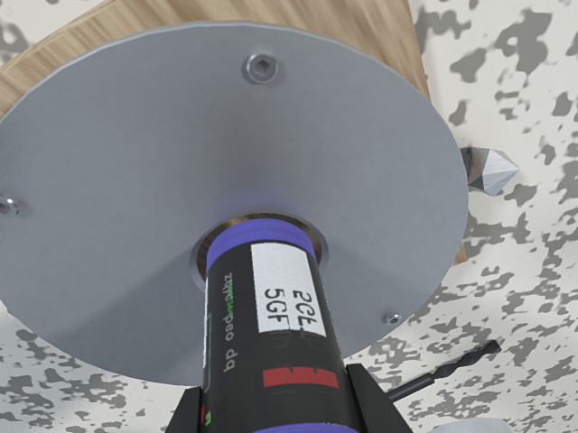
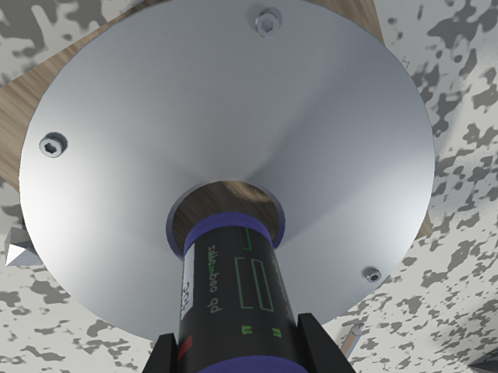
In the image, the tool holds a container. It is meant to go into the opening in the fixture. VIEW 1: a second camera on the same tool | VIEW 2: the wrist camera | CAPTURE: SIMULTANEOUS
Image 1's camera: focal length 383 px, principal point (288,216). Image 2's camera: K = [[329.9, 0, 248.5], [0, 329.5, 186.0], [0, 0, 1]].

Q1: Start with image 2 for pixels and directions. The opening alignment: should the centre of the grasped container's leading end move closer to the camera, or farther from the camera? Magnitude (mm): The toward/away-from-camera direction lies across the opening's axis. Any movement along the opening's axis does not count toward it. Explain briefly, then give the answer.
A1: Image 2: leading end at (227,244), opening at (226,230)
Image 1: leading end at (260,254), opening at (260,264)
Let g be the gap along the axis, d the offset away from image 2's camera, and s the offset to the right in image 2
s ≈ -0.2 mm
In image 2 it looks 5.1 mm out along the axis: 0.6 g + 0.8 d = 5.1
In image 1 it looks -3.0 mm out along the axis: 0.73 g - 0.68 d = -3.0
Solving: g = 1.1 mm, d = 5.6 mm
Final answer: Closer, 5.6 mm
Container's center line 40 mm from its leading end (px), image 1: (276,387)
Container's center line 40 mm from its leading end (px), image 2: (239,343)
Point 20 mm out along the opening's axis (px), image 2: (231,269)
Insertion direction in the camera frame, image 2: [-0.13, -0.48, 0.87]
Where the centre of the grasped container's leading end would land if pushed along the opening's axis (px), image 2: (227,242)
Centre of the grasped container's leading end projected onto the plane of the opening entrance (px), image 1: (260,251)
